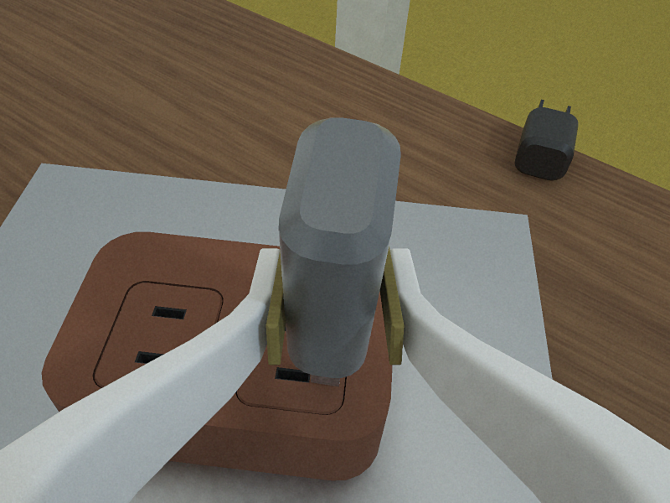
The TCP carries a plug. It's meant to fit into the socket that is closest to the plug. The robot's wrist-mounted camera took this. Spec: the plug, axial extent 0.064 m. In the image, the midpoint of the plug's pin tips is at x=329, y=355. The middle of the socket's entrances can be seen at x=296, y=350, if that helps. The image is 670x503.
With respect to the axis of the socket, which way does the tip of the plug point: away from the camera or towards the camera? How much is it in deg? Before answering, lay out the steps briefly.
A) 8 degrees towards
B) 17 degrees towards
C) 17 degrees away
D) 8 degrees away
If it were straight, the plug would be seen about 31° from end-on
It's seen about 23° from end-on
Its back end leans 31 - 23 = 8° towards the camera, so its tip points away from the camera
So: D
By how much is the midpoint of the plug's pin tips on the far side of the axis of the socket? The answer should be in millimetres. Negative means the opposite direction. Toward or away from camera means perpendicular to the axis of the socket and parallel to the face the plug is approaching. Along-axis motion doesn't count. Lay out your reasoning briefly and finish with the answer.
Tip at x=329, y=355, socket at x=296, y=350
Gap along the axis ≈ 2.0 mm
Pushed straight in, it lands at x=329, y=359
Its miss has a component of 8.2 px towards the camera
Scale that way ≈ 3.78 px/mm
Offset = 8.2 / 3.78 = 2.2 mm
So: -2.2
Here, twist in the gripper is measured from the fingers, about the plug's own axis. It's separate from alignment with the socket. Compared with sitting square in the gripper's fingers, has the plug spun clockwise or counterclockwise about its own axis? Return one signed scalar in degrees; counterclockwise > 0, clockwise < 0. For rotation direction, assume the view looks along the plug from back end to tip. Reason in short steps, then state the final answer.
Across its tip, its midline runs from x=315, y=353 to x=343, y=357
Square in the fingers, that would run from x=315, y=355 to x=343, y=355
So it's rolled about 8° clockwise
So: -8
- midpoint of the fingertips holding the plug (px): x=335, y=261
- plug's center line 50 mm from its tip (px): x=339, y=229
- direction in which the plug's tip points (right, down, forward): [-0.04, 0.54, 0.84]
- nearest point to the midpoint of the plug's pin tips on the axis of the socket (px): x=296, y=346
